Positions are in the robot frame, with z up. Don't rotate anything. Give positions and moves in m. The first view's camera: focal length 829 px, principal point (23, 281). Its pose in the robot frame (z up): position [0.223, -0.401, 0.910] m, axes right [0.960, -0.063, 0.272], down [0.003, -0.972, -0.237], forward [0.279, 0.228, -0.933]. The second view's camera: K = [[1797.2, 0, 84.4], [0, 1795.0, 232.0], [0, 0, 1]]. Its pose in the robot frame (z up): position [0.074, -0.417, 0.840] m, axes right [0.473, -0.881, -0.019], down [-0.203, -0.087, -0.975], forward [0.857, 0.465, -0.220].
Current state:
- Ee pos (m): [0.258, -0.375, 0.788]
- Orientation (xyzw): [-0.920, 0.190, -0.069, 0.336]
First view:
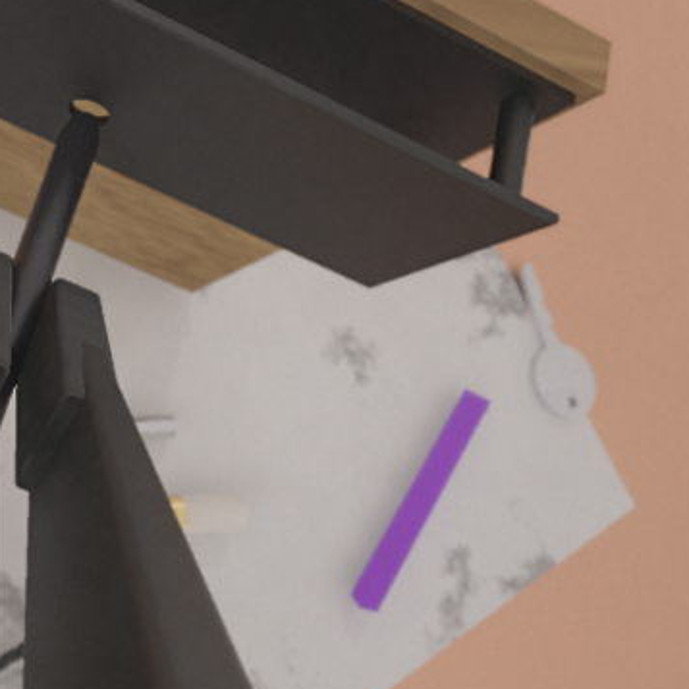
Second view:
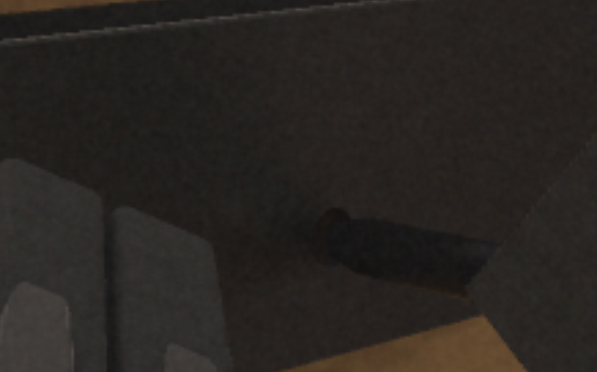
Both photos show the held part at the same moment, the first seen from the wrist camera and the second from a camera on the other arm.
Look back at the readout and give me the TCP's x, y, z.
[0.258, -0.375, 0.788]
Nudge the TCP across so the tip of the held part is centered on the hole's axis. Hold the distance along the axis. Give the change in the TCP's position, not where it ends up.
[0.000, 0.000, 0.000]
